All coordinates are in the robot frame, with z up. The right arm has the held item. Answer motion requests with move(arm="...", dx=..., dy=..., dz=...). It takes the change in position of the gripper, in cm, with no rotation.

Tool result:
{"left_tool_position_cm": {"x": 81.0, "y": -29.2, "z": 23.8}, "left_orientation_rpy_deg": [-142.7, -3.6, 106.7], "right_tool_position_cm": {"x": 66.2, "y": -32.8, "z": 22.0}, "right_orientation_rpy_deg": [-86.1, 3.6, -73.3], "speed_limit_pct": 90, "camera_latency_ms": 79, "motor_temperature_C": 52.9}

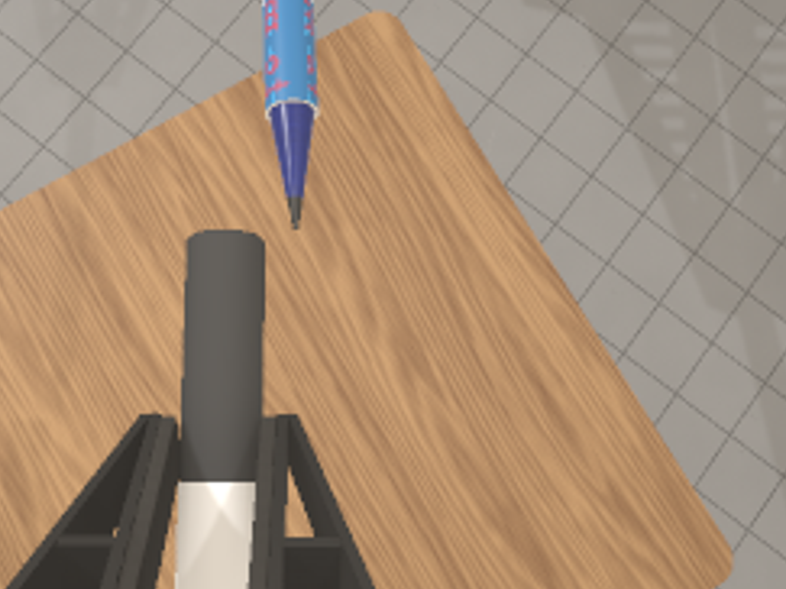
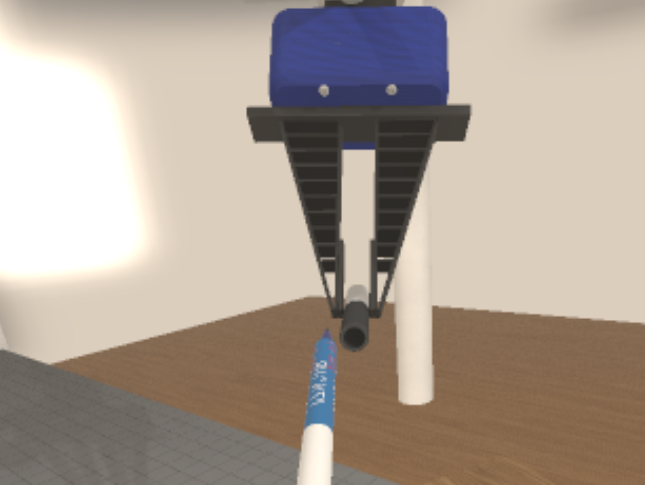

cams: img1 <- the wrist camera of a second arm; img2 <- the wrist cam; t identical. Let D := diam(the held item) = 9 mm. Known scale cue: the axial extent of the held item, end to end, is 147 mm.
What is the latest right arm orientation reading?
[-86.1, 3.6, -73.3]
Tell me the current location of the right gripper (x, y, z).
{"x": 66.2, "y": -32.8, "z": 22.0}
